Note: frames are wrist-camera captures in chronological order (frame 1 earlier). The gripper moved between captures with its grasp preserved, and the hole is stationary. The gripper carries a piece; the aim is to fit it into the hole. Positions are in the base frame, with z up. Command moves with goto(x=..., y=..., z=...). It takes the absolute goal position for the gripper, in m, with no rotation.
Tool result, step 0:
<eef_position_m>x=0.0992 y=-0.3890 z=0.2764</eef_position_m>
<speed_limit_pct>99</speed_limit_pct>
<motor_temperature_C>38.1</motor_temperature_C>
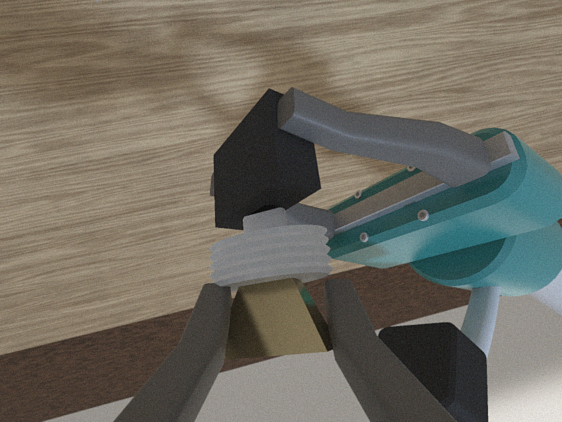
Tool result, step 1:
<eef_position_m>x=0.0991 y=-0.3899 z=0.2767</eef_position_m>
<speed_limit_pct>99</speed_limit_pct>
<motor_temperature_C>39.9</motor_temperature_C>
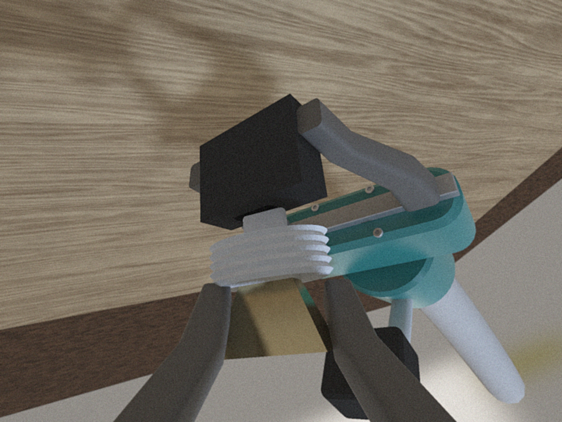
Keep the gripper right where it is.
goto(x=0.0991, y=-0.3899, z=0.2767)

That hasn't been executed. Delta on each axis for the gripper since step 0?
x=-0.0001 y=-0.0009 z=0.0003

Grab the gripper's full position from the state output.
x=0.0991 y=-0.3899 z=0.2767
